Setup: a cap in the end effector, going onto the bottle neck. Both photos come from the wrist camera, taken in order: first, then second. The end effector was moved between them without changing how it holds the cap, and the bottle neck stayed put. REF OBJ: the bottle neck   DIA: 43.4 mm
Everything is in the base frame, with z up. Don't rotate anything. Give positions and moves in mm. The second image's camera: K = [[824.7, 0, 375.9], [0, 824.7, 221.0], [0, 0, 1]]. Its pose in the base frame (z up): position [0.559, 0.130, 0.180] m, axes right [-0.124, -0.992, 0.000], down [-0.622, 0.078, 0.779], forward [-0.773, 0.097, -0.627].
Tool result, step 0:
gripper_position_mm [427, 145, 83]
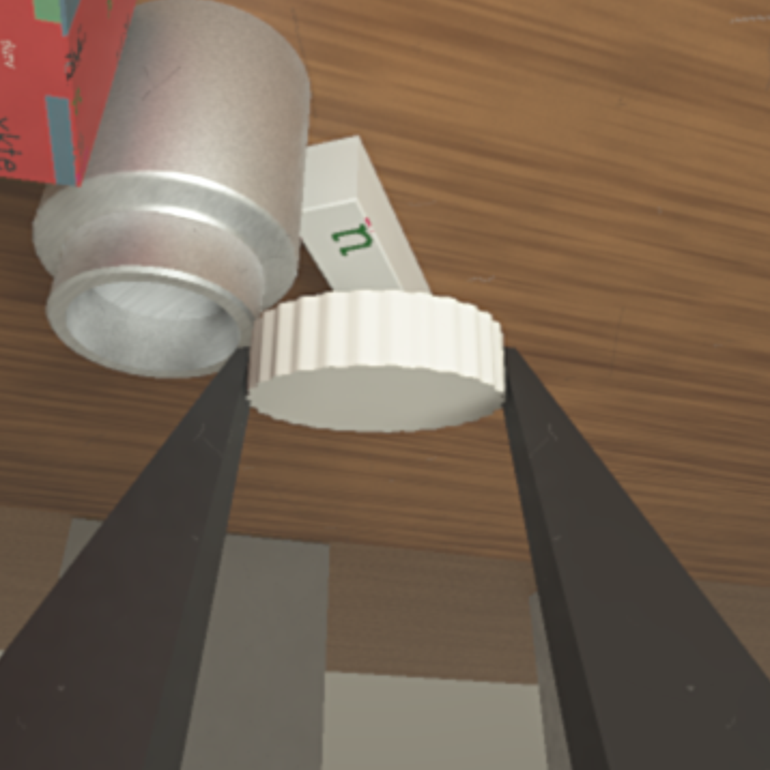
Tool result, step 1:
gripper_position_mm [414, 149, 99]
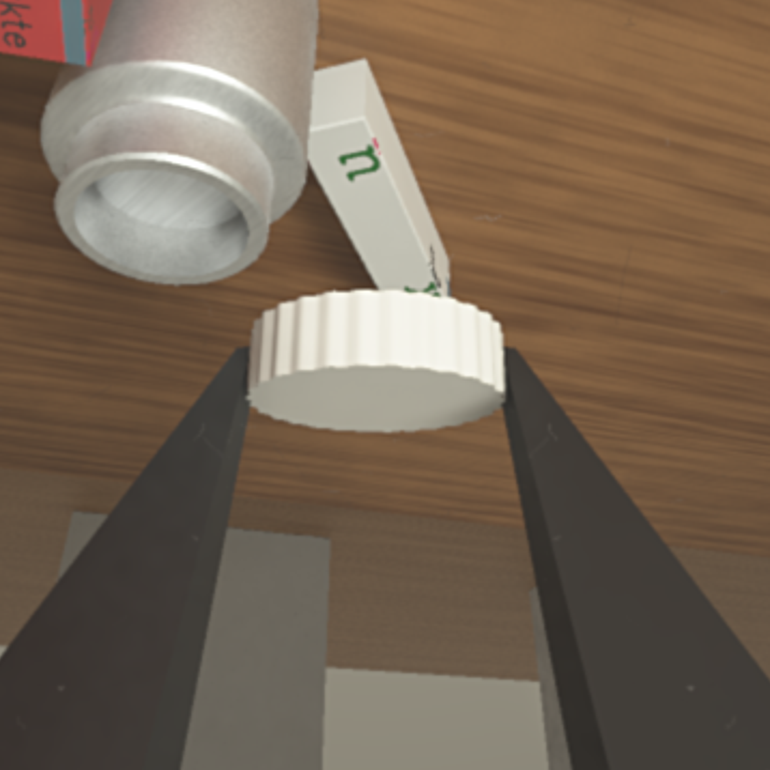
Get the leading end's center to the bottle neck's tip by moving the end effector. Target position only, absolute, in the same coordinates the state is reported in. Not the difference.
[428, 192, 78]

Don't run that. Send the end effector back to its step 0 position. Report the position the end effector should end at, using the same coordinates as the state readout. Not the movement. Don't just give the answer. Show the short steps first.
Now at [414, 149, 99]
Move by [13, -4, -16]
x: 414 + 13 = 427
y: 149 - 4 = 145
z: 99 - 16 = 83
=> [427, 145, 83]

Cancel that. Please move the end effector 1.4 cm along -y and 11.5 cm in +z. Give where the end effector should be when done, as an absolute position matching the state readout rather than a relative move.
[414, 135, 214]
